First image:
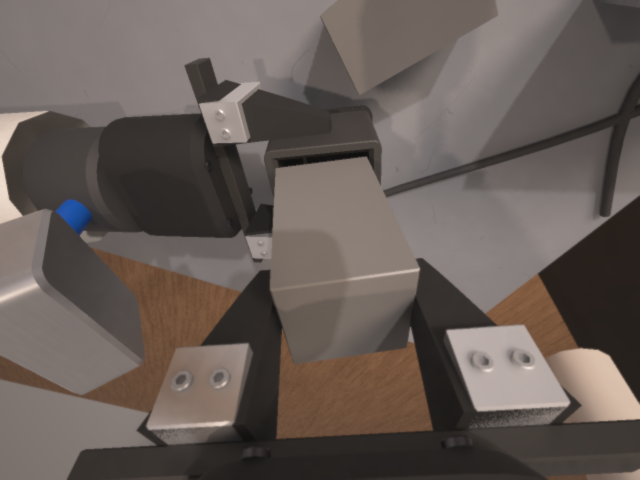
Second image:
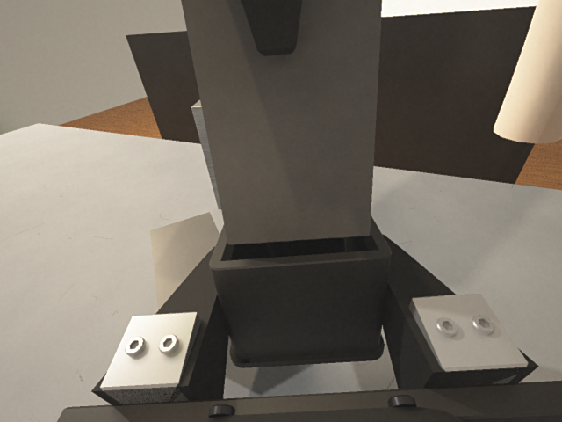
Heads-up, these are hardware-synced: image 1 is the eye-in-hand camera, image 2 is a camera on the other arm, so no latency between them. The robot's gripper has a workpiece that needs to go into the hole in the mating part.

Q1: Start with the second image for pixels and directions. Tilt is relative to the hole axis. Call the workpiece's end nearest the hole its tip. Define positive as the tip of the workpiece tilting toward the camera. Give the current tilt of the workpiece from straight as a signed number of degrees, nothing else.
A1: 5
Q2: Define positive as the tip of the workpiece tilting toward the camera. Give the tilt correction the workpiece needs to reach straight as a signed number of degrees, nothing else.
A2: -5
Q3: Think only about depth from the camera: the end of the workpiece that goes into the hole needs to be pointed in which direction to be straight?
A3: Away from the camera
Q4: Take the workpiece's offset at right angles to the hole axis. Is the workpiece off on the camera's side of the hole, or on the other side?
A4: the camera's side
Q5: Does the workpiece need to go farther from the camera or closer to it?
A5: Farther from the camera, by 1.0 mm.
